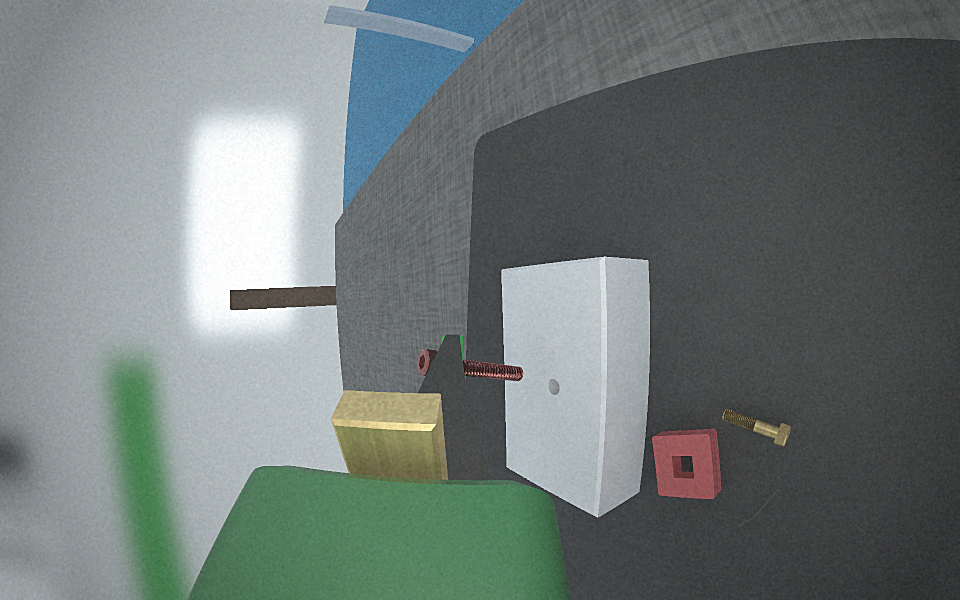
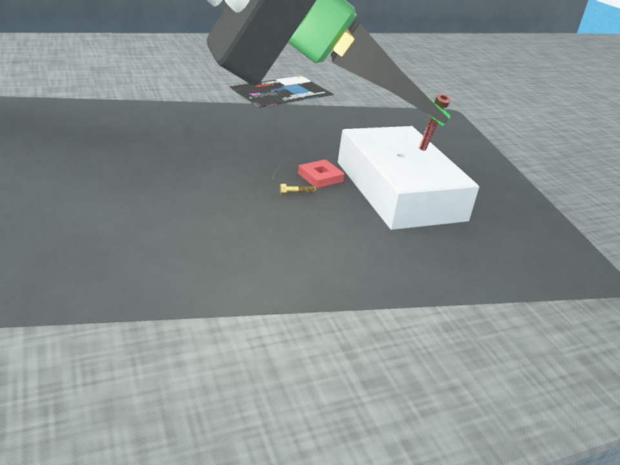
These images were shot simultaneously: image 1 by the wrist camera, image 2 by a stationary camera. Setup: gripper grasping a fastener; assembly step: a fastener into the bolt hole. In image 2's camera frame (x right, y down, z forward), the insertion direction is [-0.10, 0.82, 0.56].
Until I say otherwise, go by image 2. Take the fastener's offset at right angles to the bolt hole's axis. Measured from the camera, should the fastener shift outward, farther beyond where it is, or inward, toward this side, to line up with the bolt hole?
Inward

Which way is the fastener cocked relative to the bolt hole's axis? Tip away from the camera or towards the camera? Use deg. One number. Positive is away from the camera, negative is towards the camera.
+11

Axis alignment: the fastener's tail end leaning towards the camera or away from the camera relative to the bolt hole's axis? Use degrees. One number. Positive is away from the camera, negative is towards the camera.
-11

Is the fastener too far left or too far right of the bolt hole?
right

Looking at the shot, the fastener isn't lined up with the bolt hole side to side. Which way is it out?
Right
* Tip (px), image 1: (519, 374)
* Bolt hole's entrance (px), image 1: (553, 387)
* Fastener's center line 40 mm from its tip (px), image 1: (424, 362)
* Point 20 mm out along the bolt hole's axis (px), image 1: (511, 396)
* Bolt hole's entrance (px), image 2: (401, 155)
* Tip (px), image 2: (422, 148)
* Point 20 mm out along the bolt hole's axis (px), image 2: (406, 128)
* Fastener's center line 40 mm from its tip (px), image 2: (443, 99)
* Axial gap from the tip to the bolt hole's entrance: 6.6 mm
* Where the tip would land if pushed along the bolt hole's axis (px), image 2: (420, 157)
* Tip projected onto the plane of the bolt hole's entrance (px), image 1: (532, 371)

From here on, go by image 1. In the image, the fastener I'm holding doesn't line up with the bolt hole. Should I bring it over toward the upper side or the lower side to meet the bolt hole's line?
lower

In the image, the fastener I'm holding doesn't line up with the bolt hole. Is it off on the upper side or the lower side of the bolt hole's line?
upper

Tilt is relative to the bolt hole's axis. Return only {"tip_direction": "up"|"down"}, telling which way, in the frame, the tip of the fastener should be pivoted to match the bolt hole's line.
{"tip_direction": "up"}
